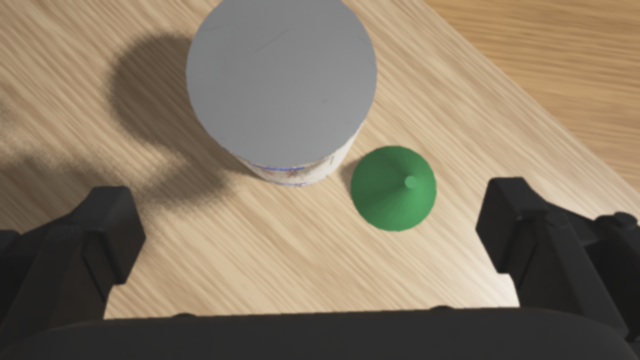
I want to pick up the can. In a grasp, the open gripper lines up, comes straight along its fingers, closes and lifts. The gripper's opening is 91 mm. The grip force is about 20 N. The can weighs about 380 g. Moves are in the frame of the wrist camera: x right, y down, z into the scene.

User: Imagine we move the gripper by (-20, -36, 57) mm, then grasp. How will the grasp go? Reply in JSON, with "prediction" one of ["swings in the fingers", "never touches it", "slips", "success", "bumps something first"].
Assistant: {"prediction": "success"}

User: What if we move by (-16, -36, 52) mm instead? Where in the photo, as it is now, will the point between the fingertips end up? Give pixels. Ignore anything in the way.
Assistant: (272, 107)

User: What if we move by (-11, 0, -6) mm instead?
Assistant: (269, 211)
